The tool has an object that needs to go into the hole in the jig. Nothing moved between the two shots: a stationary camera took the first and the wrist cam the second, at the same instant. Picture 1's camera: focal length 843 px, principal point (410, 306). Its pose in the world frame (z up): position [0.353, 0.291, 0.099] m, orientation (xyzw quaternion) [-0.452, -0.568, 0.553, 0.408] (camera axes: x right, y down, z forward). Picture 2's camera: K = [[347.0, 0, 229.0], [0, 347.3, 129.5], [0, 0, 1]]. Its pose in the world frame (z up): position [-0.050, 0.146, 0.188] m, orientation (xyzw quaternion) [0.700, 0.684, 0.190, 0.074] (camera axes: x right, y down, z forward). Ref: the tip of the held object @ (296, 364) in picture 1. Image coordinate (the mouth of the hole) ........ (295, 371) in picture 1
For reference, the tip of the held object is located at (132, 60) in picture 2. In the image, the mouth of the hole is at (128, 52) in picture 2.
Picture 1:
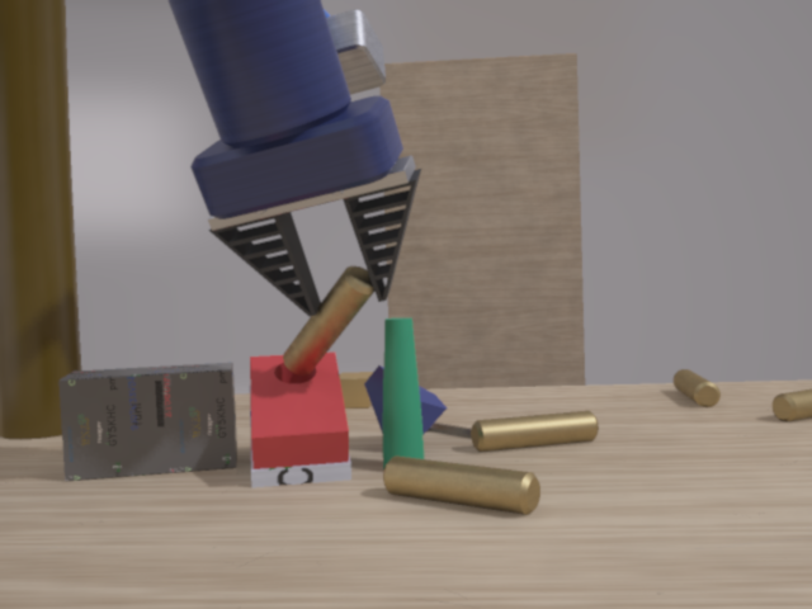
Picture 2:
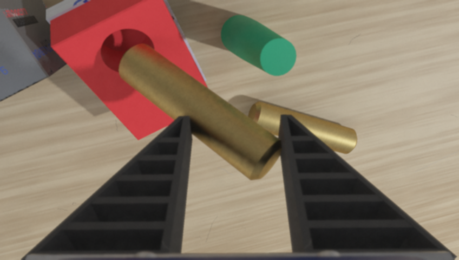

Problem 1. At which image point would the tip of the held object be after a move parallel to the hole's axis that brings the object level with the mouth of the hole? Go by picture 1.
(296, 372)
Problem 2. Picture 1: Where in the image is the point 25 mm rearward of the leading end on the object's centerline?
(320, 333)
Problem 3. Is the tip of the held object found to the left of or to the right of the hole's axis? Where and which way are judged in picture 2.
Right
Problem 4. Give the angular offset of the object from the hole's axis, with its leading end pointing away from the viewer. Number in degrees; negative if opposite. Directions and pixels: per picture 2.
-9
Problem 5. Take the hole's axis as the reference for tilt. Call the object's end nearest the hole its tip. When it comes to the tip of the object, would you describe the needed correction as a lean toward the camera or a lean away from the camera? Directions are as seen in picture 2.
Away
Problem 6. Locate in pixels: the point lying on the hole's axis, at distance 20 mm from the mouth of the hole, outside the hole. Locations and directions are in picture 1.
(294, 337)
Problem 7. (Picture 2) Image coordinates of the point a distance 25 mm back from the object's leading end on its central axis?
(179, 95)
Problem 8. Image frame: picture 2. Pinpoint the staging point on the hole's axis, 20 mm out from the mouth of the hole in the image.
(137, 84)
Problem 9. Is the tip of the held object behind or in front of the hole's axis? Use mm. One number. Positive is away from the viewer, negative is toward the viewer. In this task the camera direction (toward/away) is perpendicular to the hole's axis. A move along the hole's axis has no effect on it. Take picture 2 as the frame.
0.6
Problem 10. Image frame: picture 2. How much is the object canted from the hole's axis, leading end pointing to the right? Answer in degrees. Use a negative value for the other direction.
-30
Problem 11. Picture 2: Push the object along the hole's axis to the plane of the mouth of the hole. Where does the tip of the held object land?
(130, 52)
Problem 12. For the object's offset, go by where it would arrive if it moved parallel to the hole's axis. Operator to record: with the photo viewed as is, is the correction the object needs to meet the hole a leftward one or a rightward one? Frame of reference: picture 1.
Leftward
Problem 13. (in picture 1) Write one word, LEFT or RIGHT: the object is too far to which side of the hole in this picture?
RIGHT
